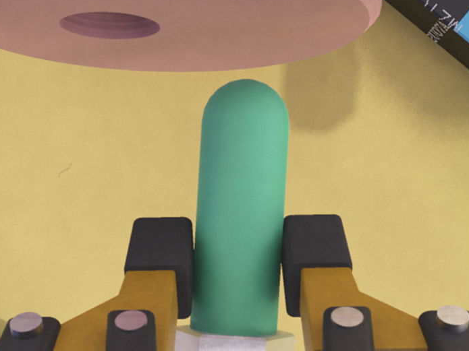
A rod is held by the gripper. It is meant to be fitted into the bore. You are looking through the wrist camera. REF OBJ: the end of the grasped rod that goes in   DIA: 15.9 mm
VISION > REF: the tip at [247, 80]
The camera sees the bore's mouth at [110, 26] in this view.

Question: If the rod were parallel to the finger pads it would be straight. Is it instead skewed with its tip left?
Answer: No
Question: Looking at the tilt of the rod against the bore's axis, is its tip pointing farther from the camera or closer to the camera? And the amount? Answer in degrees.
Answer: Farther, 0.6 degrees
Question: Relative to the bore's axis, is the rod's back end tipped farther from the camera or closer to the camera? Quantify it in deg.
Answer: Closer, 0.6 degrees
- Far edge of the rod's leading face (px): [247, 82]
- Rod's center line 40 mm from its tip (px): [235, 302]
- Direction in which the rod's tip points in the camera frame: [0.06, -1.00, -0.02]
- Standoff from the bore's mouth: 9 mm
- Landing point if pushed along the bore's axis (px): [248, 28]
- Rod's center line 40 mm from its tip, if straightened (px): [246, 302]
